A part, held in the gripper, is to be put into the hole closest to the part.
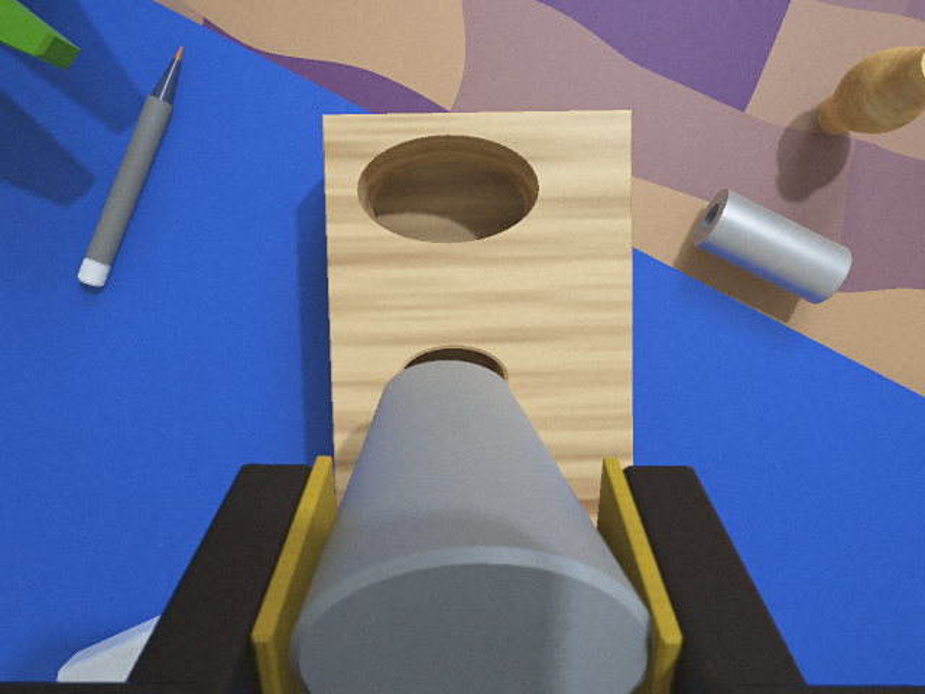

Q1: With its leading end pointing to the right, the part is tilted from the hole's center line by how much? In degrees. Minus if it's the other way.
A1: -2

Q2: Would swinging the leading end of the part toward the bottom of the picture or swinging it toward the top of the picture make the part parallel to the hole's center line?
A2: Down

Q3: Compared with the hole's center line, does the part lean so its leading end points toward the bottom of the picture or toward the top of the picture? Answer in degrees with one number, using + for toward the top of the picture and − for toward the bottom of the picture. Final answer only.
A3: 2

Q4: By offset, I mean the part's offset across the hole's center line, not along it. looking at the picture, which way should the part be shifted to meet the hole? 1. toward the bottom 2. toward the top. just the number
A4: 1

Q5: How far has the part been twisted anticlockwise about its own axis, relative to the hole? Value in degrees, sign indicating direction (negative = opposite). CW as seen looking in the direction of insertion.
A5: -1

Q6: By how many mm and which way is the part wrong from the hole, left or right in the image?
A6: 1.3 mm left
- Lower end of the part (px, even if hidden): (446, 397)
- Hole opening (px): (452, 379)
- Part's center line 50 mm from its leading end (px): (453, 458)

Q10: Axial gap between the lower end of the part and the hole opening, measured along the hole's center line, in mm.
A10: Unclear from nearly end-on: probably 26 to 47 mm. A look from the side would settle it.
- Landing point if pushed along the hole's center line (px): (448, 376)
